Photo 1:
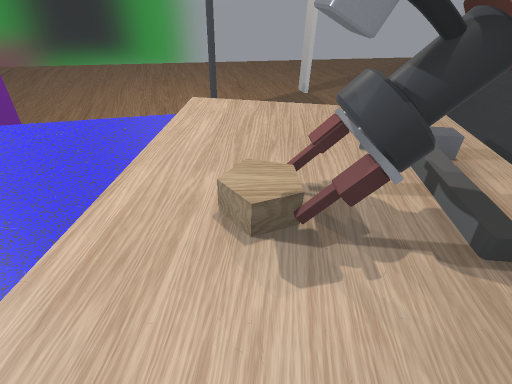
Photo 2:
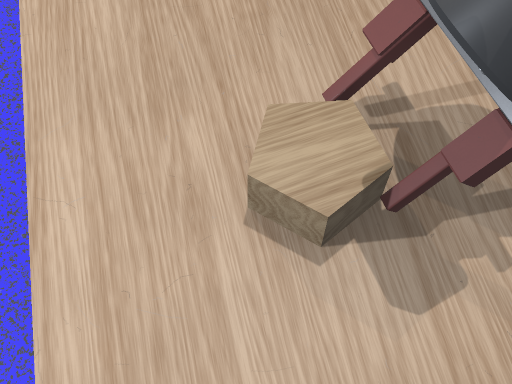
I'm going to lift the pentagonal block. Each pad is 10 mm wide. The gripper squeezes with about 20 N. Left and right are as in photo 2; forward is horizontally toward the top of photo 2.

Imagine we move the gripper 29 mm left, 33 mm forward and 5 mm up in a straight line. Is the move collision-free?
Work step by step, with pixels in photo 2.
Path of the gripper's tip: [357, 150] to [300, 93]
Height above the table: 16 mm to 21 mm
After 4 mm, a finger hits the pentagonal block at [374, 190].
Answer: No.
